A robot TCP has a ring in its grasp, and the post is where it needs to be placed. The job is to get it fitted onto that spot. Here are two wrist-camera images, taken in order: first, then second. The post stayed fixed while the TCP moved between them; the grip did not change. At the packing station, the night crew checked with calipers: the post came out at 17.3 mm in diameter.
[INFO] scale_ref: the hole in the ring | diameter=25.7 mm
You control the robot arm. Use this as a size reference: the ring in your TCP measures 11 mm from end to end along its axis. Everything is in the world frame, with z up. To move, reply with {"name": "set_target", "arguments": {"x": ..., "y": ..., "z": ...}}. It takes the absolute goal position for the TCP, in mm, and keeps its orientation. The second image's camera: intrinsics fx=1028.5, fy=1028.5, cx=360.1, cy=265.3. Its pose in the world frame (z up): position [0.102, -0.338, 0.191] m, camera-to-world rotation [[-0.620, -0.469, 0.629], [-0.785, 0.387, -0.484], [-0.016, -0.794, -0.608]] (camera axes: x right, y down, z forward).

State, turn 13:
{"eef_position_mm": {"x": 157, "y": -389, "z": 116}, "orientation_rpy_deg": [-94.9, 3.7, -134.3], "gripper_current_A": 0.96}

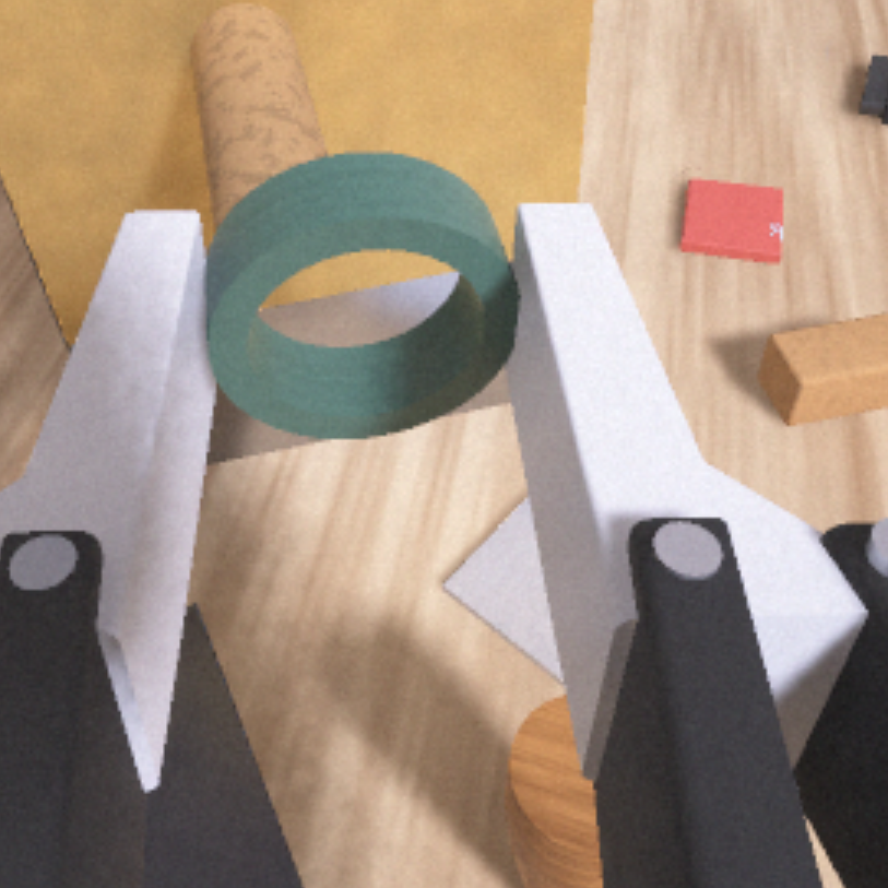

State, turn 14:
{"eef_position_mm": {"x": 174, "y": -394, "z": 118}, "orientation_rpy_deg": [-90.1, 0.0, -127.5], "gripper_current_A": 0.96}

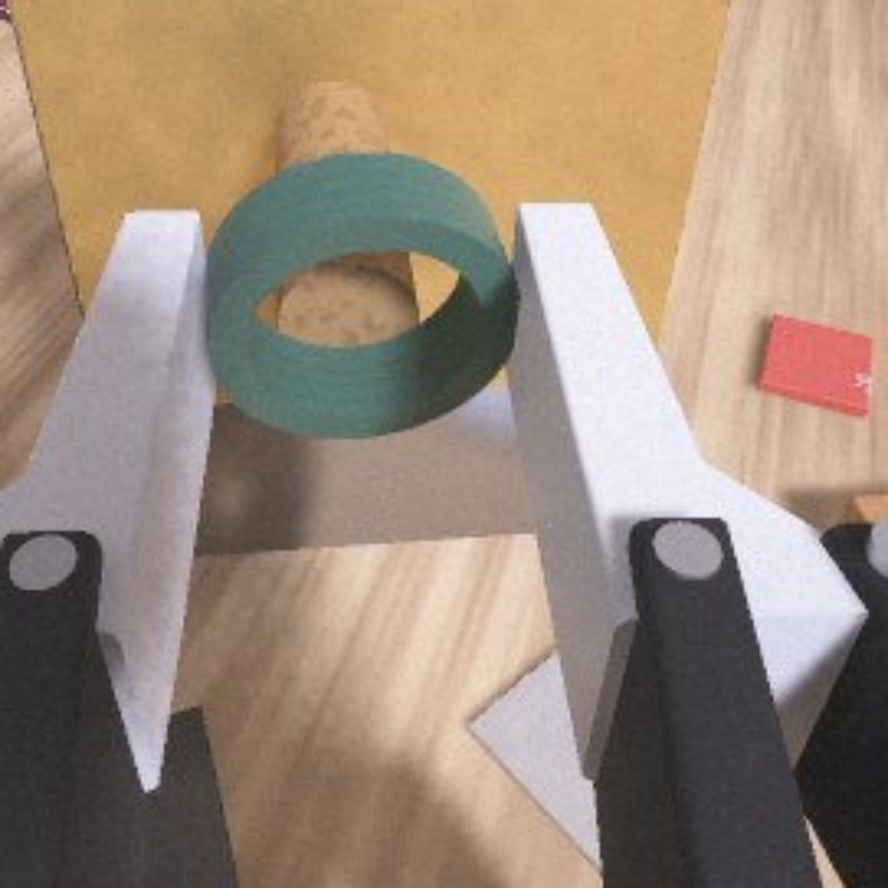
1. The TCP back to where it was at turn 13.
{"name": "set_target", "arguments": {"x": 157, "y": -389, "z": 116}}
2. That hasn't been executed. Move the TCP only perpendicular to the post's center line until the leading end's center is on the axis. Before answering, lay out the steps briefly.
Now at {"x": 174, "y": -394, "z": 118}
Move by {"x": 0, "y": 1, "z": -9}
x: 174 + 0 = 174
y: -394 + 1 = -393
z: 118 - 9 = 109
So: {"name": "set_target", "arguments": {"x": 174, "y": -393, "z": 109}}
